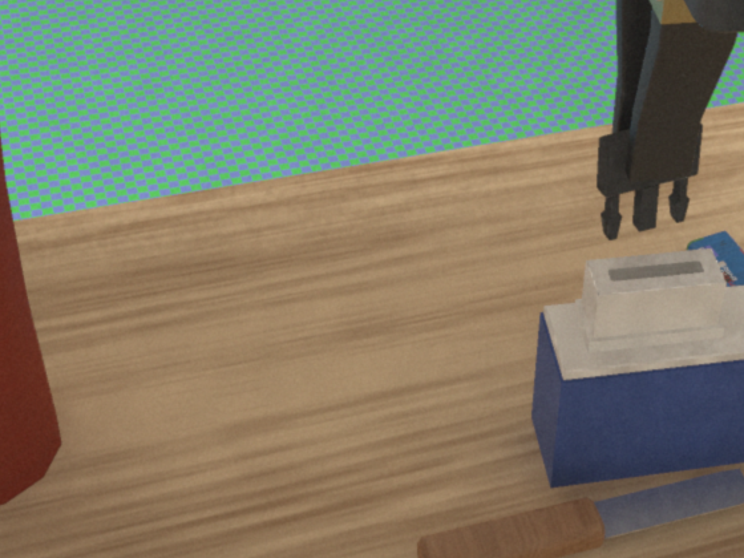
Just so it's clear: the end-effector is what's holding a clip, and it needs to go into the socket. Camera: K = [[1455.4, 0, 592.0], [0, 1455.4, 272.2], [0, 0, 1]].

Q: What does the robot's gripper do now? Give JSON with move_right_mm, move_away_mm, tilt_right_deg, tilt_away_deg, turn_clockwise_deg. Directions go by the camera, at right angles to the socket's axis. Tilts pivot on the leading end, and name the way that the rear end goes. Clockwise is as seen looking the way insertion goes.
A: {"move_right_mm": 7.1, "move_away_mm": -18.0, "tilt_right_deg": 3, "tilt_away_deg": -3, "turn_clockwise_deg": 12}
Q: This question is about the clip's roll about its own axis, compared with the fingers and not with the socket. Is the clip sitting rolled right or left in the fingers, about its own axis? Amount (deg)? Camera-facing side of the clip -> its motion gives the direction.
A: 12 degrees right
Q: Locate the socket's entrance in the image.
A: [656, 270]
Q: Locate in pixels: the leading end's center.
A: [643, 226]
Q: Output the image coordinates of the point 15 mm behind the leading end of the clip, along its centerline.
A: [646, 195]
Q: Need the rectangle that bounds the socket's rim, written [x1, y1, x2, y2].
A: [607, 260, 704, 281]
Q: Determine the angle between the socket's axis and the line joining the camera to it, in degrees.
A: 48
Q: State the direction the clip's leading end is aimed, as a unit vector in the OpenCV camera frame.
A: [-0.04, 0.77, 0.64]
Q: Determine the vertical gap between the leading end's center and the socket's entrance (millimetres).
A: 6
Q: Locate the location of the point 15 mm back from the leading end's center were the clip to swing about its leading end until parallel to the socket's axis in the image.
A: [648, 196]
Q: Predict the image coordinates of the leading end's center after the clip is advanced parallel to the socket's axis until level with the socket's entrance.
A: [642, 237]
